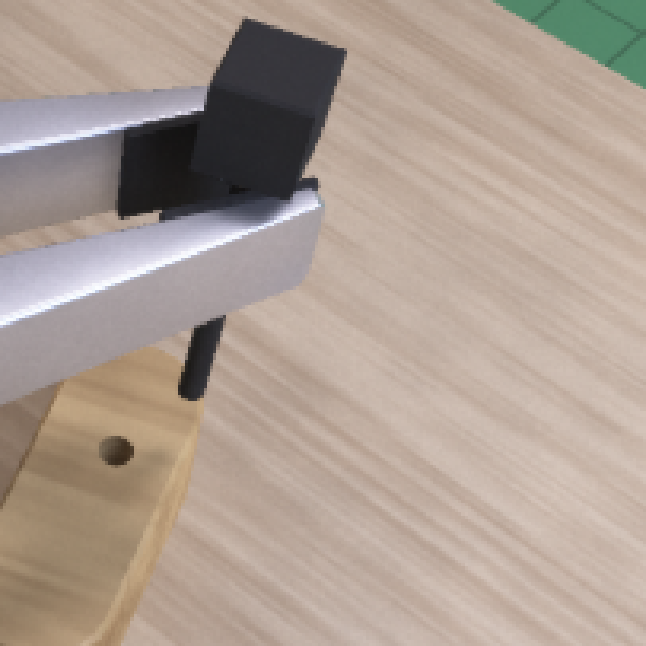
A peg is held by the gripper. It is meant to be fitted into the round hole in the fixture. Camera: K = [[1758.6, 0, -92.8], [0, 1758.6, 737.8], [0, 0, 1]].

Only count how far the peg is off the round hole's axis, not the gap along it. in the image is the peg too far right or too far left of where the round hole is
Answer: too far right
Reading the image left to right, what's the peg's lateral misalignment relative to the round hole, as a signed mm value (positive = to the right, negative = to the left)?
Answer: +10.0 mm
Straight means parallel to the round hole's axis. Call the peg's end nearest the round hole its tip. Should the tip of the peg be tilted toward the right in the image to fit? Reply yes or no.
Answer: yes
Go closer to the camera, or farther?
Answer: Closer.
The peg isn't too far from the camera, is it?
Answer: Yes, it is.
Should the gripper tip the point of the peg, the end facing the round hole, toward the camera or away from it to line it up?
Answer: Away from it
